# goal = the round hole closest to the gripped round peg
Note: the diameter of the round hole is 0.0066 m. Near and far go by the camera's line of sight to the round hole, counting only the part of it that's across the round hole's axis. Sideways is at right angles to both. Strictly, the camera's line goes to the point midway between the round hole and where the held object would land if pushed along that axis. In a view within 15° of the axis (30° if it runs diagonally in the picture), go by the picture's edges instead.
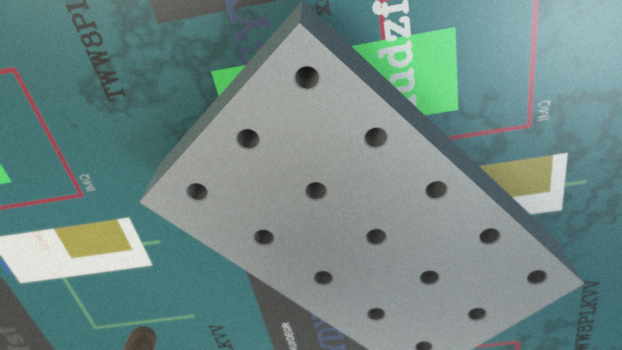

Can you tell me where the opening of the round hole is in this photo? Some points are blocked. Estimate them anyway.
(197, 192)

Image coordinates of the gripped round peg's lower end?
(146, 329)

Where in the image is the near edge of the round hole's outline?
(200, 184)

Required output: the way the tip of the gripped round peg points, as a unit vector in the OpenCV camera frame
[0.02, -0.54, 0.84]

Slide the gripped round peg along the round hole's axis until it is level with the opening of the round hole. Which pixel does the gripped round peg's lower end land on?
(196, 193)

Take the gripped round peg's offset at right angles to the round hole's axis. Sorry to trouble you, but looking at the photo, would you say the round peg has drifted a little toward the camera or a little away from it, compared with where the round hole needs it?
away

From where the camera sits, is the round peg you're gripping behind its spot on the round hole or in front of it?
Behind

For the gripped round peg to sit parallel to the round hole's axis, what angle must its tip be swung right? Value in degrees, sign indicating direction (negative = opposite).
0
